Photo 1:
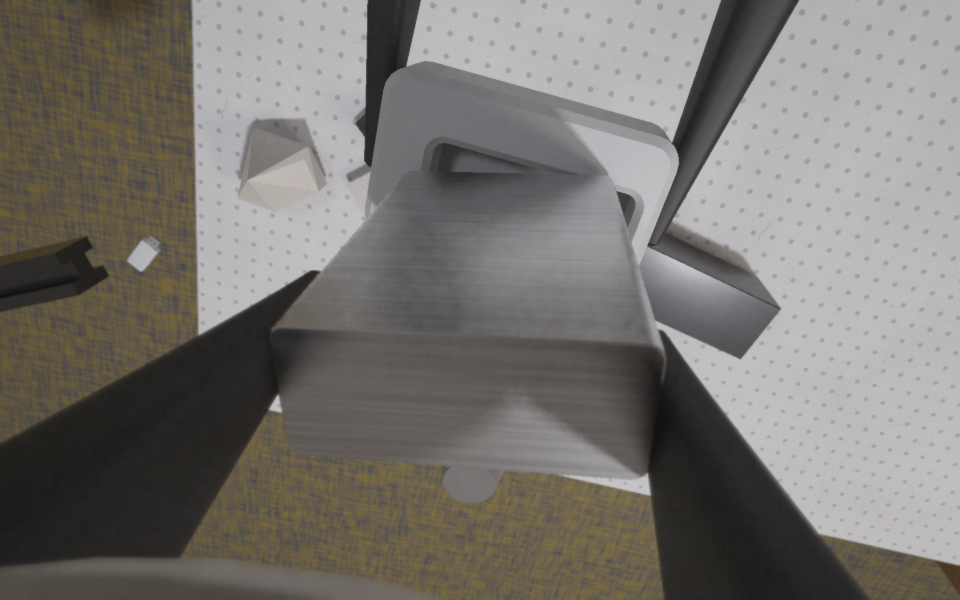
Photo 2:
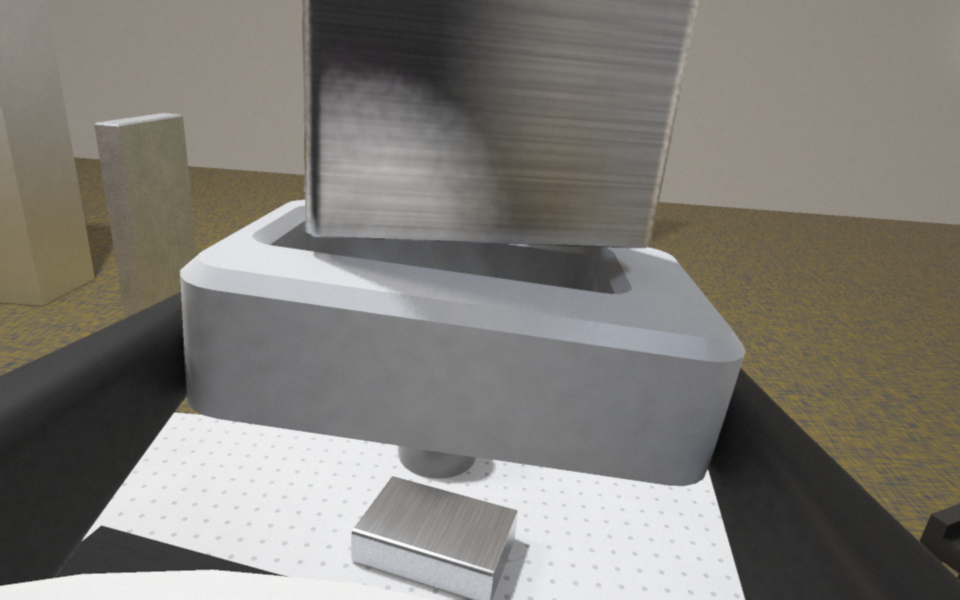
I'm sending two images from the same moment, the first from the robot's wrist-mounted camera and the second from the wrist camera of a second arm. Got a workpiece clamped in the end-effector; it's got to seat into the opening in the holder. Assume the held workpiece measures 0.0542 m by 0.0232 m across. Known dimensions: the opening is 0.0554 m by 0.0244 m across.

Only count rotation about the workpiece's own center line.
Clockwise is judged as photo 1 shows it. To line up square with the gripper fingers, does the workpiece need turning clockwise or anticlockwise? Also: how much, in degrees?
clockwise, 8 degrees
